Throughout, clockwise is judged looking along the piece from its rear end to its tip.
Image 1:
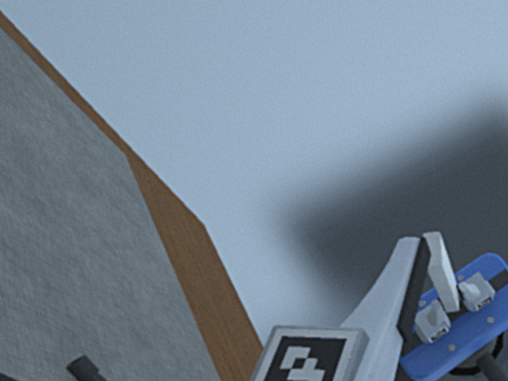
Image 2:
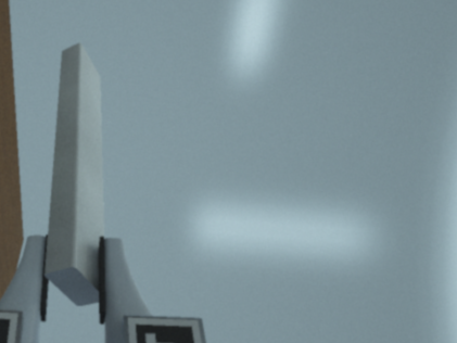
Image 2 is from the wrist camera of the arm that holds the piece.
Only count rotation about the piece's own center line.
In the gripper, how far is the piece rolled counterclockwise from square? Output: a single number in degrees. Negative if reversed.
29
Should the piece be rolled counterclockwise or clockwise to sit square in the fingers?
Clockwise
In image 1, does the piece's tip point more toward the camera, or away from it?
Toward
